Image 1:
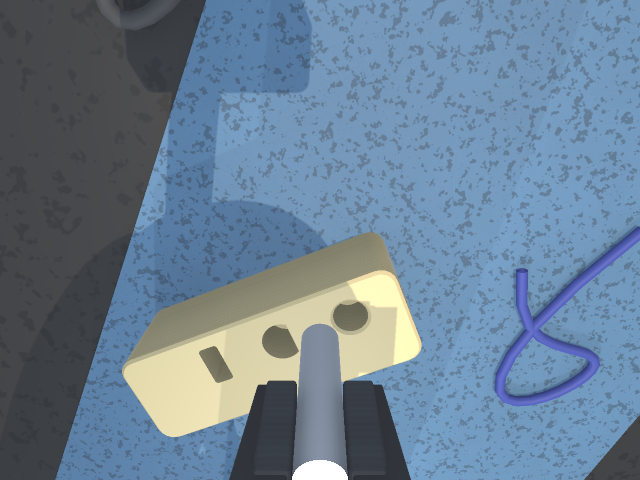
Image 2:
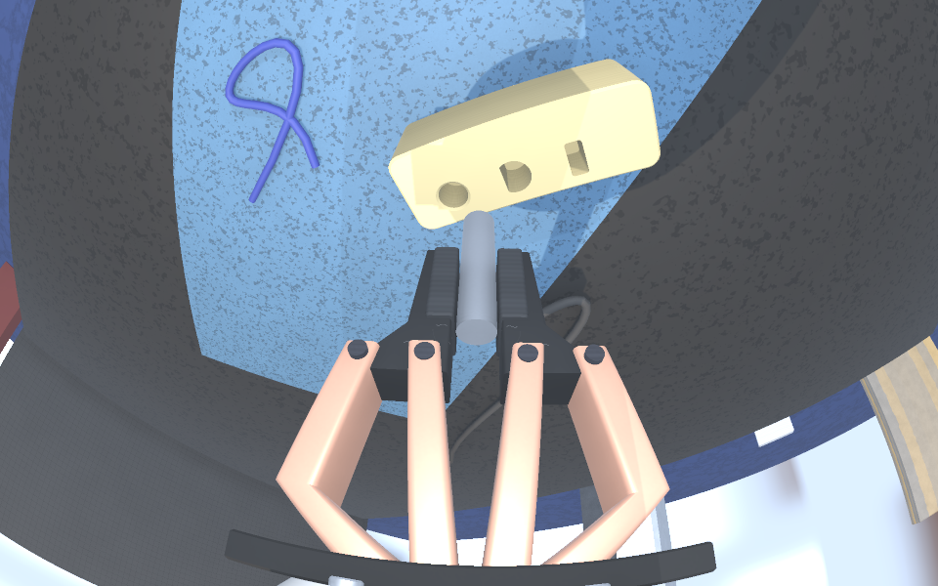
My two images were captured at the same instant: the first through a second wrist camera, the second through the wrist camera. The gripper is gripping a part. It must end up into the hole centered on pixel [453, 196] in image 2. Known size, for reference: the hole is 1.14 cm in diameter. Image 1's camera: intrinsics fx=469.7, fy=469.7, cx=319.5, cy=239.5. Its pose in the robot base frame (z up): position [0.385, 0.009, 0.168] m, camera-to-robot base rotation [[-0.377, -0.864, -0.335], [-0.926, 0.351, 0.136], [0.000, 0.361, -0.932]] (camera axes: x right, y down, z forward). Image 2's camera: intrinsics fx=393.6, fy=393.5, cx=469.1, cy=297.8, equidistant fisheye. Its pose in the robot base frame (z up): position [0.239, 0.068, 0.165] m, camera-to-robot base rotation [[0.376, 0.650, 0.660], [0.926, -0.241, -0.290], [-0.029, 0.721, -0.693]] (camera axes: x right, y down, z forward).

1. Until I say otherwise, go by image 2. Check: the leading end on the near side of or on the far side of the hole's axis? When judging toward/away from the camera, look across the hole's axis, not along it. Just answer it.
Far side

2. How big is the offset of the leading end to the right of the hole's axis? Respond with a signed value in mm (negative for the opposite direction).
10.1

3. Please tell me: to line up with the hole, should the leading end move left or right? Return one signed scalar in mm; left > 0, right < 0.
10.1
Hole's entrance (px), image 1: [350, 317]
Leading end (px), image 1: [319, 339]
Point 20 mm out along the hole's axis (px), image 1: [355, 353]
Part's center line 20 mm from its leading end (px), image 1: [319, 384]
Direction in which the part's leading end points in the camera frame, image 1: [0.00, -0.36, 0.93]
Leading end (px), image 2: [478, 223]
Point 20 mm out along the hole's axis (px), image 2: [449, 226]
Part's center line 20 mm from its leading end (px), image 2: [478, 259]
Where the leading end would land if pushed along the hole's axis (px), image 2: [479, 200]
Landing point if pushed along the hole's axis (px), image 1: [319, 313]

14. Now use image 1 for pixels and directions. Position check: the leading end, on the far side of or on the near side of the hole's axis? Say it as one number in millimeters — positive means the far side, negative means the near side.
-2.2
